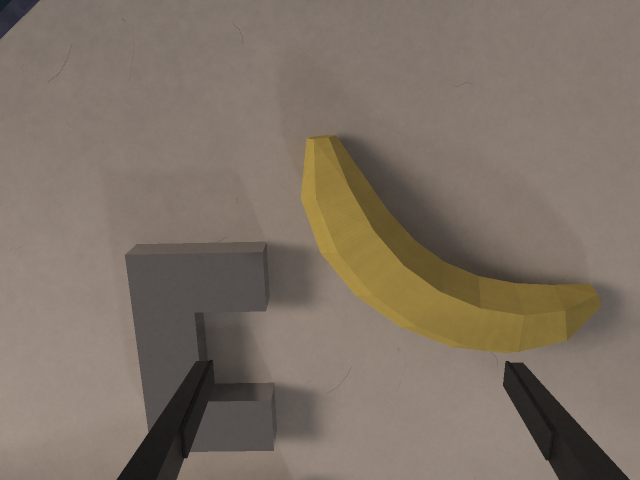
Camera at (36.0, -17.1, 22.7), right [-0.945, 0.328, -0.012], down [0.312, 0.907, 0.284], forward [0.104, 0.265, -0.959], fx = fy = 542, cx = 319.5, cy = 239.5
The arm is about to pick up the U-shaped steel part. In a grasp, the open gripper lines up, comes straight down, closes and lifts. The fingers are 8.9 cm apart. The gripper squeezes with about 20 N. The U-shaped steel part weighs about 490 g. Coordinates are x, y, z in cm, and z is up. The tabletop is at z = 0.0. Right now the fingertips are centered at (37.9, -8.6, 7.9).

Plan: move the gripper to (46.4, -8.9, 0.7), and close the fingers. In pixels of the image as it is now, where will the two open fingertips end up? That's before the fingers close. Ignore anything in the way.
(68, 338) and (265, 339)

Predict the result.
It's held firmly, and lifts cleanly.

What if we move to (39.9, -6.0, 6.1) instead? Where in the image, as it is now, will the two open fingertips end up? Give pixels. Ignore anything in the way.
(198, 424) and (449, 425)

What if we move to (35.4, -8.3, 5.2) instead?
(298, 320) and (552, 321)

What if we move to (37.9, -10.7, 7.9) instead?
(187, 313) and (487, 314)

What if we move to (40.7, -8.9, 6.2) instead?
(144, 361) and (406, 363)

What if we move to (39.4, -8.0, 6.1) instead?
(191, 372) and (449, 373)

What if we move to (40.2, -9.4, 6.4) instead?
(148, 348) and (414, 349)

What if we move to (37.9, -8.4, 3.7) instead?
(237, 319) and (470, 320)

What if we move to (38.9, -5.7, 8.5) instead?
(215, 470) and (500, 472)
